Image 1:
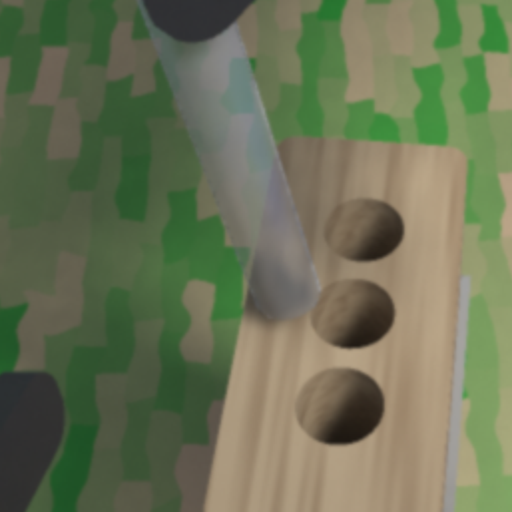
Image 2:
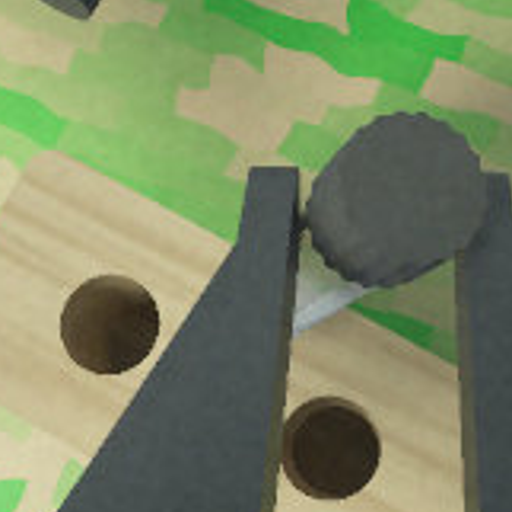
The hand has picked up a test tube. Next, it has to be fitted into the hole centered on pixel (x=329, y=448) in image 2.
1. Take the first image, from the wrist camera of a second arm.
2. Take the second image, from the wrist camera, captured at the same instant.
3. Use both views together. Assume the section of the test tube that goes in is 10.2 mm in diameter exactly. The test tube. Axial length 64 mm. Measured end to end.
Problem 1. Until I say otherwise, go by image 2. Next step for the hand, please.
Tilt the test tube's tail end 17° to the left and 3° toward the bottom of the picture, pivoting on its tip. Move the test tube 10 mm to the right and 17 mm toward the bottom of the picture. Then guide it straight in.

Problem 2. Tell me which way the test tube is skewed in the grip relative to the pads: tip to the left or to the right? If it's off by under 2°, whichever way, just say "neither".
left

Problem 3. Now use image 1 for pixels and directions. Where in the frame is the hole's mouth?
x=364, y=229

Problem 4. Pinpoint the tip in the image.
x=290, y=300

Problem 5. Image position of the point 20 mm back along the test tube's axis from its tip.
x=251, y=190

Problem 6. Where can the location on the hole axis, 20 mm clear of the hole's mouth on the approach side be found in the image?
x=356, y=140

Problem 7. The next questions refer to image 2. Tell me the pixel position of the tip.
x=251, y=318

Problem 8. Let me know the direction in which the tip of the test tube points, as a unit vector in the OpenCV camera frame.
[-0.27, 0.21, 0.94]

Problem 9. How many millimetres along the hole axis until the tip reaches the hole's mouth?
2 mm

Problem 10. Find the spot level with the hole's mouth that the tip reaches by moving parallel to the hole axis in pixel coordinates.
x=253, y=321

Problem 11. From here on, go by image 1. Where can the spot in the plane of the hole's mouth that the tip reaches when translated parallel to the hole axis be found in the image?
x=292, y=309

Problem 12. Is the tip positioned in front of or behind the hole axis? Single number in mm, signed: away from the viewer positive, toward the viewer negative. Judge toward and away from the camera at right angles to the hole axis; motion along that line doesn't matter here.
-14

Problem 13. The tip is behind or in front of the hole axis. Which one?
in front

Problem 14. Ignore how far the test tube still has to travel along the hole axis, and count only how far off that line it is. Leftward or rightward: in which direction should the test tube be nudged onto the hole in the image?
Rightward
